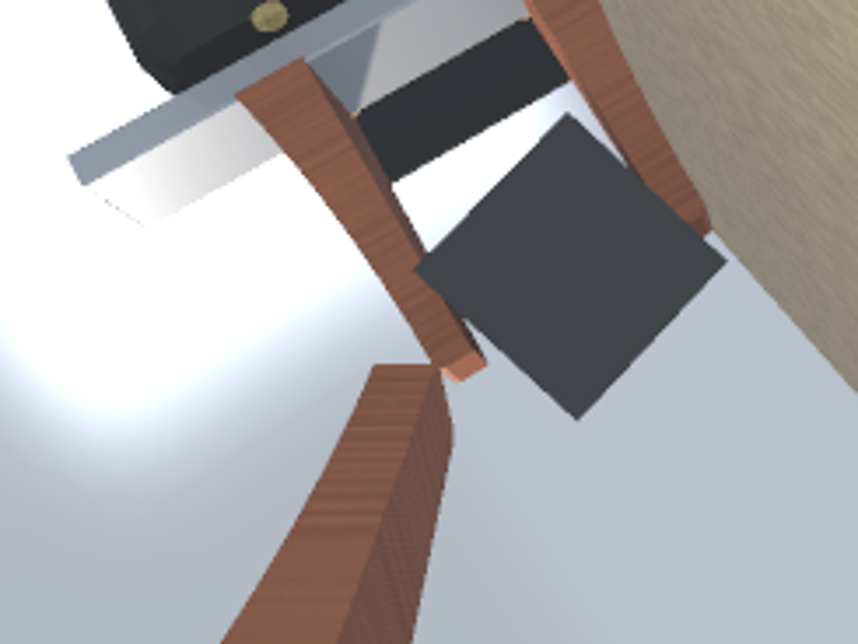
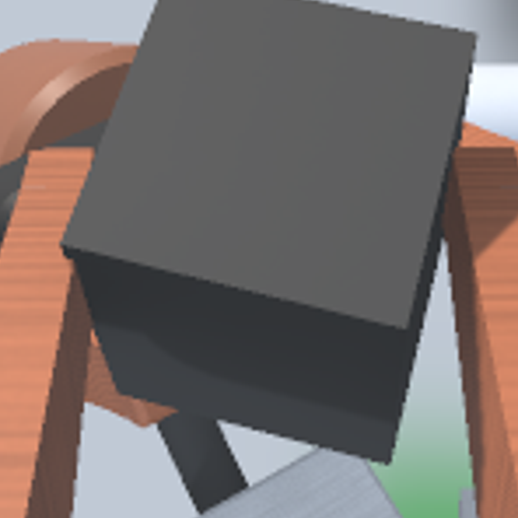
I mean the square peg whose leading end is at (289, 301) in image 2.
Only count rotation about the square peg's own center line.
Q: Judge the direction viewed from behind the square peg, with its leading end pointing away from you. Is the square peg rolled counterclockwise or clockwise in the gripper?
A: clockwise
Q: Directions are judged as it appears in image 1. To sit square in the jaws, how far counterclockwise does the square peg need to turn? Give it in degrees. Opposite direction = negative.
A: -16
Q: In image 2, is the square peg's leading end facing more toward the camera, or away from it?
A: away
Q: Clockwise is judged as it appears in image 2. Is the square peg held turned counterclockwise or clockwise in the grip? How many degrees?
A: 16 degrees clockwise
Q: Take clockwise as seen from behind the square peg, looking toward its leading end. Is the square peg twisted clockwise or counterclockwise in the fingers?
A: clockwise
